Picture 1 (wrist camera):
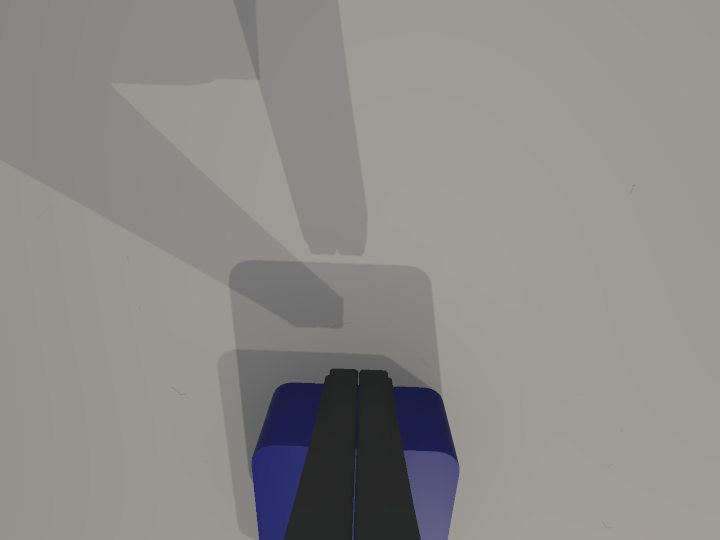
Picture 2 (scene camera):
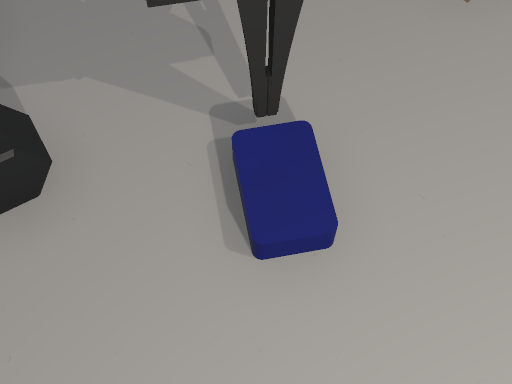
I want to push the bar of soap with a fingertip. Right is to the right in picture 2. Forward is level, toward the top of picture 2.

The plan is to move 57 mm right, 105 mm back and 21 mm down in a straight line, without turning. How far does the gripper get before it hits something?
About 12 mm
